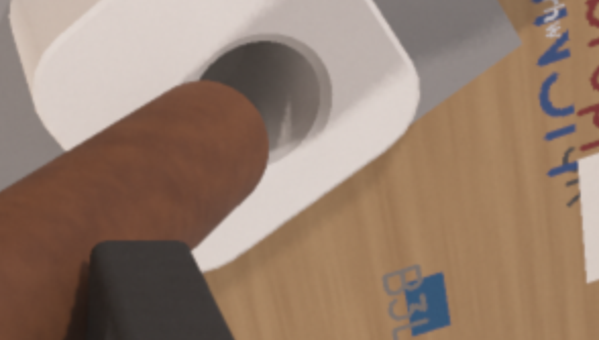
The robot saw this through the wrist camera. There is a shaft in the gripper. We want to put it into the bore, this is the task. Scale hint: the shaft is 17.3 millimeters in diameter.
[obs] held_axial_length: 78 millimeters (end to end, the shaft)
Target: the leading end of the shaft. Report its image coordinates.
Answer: [201, 148]
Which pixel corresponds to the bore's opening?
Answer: [256, 109]
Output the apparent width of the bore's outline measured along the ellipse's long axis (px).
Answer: 141 px
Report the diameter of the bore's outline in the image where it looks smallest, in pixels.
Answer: 120 px
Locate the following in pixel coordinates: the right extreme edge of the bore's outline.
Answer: [321, 109]
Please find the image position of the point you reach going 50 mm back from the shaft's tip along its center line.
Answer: [19, 289]
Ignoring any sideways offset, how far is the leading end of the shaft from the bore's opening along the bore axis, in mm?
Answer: 8 mm
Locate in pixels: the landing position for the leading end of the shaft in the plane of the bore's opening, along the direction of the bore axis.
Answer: [188, 130]
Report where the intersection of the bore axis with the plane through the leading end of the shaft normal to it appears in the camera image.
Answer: [272, 126]
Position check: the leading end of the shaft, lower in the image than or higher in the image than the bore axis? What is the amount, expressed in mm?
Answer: lower, 3 mm
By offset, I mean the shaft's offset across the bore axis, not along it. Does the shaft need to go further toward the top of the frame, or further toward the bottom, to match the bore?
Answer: Further toward the top
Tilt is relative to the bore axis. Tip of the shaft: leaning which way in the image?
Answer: Right
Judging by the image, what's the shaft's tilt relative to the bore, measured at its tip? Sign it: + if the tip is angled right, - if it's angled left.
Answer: 32°
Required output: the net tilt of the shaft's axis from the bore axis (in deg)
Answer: 32 degrees
